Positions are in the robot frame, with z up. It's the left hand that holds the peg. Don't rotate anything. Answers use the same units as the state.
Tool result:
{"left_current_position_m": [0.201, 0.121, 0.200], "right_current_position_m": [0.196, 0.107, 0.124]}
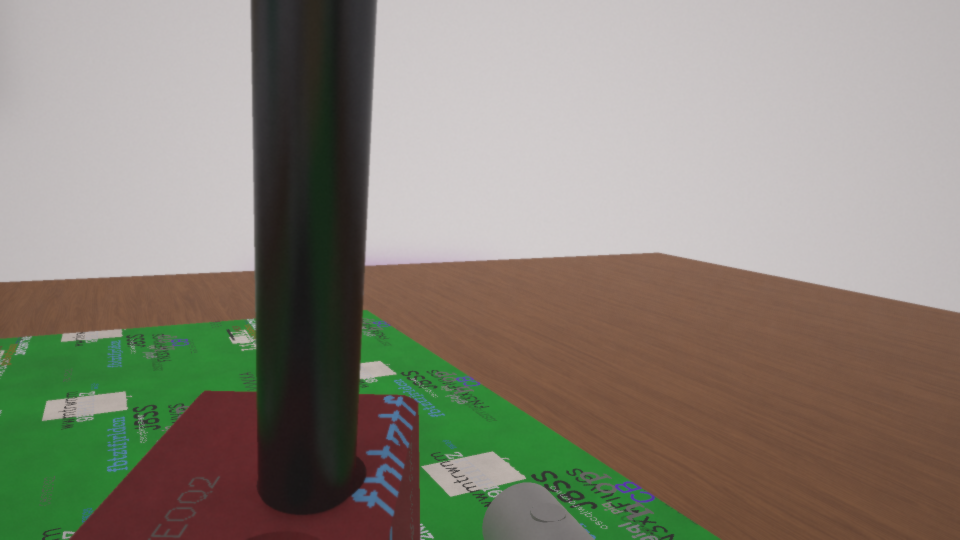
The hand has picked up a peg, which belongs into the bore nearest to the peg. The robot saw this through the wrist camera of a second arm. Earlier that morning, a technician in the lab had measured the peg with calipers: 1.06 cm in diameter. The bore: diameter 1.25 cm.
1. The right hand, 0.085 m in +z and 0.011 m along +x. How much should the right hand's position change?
[0.011, 0.000, 0.085]
